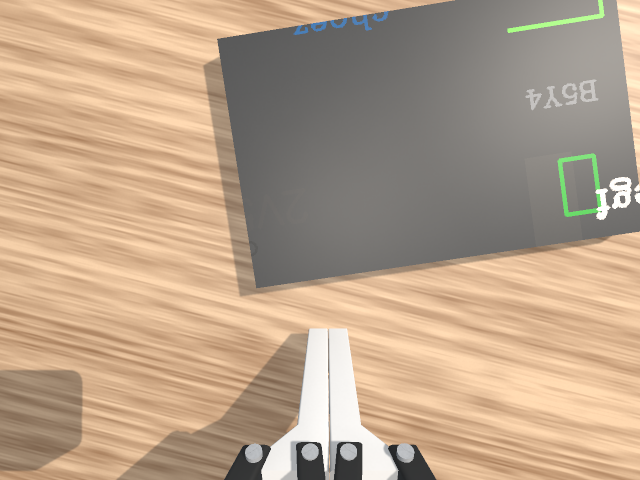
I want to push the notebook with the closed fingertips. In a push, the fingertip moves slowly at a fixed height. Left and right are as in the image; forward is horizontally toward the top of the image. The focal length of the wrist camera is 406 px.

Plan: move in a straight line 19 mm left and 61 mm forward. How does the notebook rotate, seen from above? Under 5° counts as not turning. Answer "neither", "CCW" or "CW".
CW

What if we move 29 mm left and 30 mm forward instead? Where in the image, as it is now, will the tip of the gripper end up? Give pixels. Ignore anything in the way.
[253, 267]

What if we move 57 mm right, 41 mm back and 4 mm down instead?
[469, 442]

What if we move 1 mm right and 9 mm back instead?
[329, 367]

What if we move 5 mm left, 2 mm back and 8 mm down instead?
[316, 342]

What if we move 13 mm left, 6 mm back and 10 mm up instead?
[293, 367]
